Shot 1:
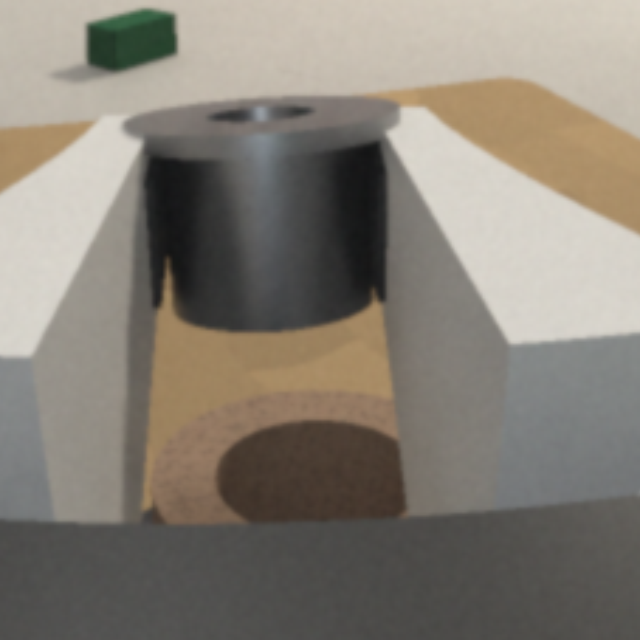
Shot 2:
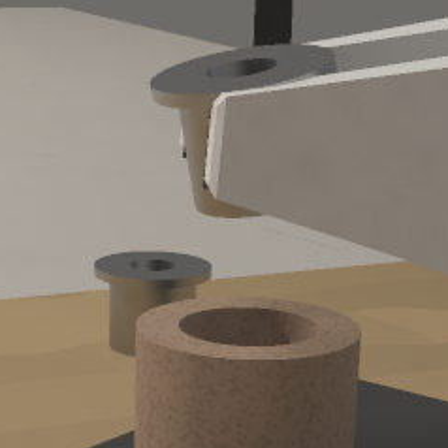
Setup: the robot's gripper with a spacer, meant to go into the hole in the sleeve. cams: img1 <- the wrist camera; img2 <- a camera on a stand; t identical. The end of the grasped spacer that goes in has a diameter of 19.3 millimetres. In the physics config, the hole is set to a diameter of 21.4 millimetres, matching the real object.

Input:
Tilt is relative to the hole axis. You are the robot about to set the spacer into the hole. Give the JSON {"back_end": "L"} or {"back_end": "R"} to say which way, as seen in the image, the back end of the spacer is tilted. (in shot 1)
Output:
{"back_end": "L"}
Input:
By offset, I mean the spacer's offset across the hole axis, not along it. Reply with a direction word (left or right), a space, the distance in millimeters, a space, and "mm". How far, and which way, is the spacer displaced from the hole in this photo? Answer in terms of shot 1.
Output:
left 4.7 mm
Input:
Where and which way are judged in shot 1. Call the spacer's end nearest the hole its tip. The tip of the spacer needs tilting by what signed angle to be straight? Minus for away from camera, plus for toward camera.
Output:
-11°
